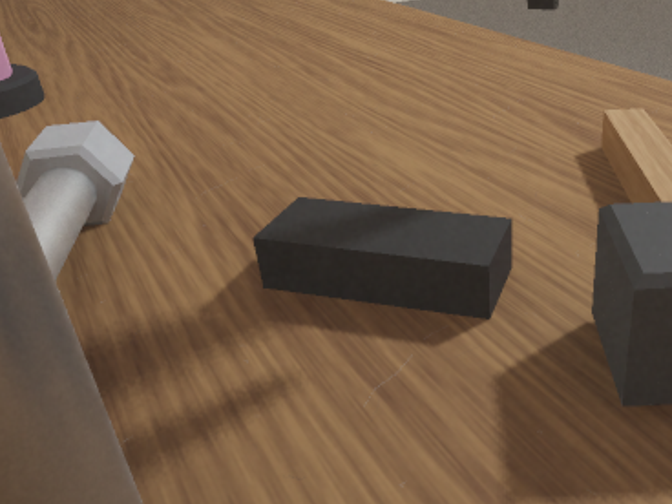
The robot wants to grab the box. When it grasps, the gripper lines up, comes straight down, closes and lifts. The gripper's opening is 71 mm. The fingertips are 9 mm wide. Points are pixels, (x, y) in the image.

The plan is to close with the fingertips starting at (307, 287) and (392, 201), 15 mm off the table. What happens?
It's held firmly, and lifts cleanly.
